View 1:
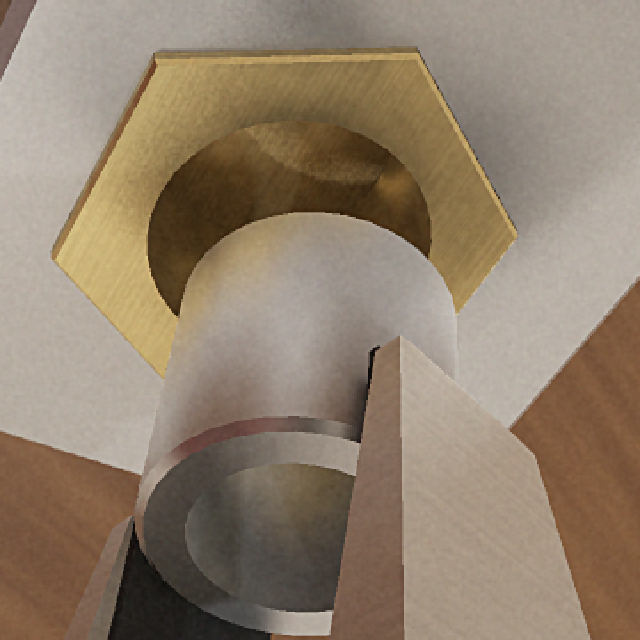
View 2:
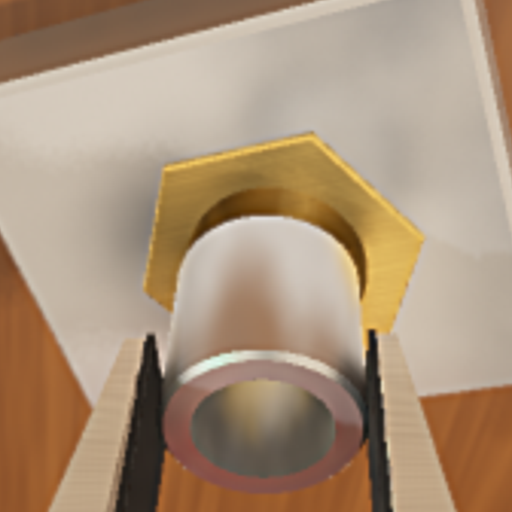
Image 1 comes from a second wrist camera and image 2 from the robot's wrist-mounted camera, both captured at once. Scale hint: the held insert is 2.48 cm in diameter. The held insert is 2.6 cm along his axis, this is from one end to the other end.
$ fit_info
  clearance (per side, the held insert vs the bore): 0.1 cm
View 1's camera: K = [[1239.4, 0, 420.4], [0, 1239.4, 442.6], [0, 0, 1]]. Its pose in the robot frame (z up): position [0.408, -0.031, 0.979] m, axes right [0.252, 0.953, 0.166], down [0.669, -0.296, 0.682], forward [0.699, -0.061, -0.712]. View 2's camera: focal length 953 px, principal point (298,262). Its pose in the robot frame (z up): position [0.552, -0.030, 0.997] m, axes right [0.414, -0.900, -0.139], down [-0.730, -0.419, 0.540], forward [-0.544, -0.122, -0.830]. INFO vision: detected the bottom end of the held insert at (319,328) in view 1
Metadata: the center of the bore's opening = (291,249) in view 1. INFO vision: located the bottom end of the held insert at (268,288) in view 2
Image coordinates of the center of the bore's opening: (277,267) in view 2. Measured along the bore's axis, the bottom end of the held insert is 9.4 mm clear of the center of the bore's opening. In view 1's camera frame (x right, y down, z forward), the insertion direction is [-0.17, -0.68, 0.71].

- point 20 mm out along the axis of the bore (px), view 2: (252,351)
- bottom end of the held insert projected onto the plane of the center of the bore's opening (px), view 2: (279,252)
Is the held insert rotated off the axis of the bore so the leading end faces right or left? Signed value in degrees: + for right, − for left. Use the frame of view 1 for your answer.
10
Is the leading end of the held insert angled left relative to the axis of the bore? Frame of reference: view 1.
no
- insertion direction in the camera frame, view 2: [0.14, -0.54, 0.83]
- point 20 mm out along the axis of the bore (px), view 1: (314,387)
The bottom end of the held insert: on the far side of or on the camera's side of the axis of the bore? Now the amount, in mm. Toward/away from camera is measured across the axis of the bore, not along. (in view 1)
far side, 2 mm
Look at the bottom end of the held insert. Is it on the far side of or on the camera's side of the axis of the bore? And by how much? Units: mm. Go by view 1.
far side, 2 mm
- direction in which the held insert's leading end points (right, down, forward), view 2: [0.00, -0.63, 0.78]
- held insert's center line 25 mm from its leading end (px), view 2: (263,427)
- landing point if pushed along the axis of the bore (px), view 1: (308,267)
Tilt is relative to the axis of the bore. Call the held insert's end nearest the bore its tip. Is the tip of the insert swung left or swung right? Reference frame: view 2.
It's swung left.
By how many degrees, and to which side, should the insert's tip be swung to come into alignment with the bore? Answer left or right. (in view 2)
9 degrees, right
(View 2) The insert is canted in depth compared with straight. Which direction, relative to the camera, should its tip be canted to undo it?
Away from the camera
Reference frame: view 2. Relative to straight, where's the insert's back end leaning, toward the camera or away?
It's leaning away from the camera.
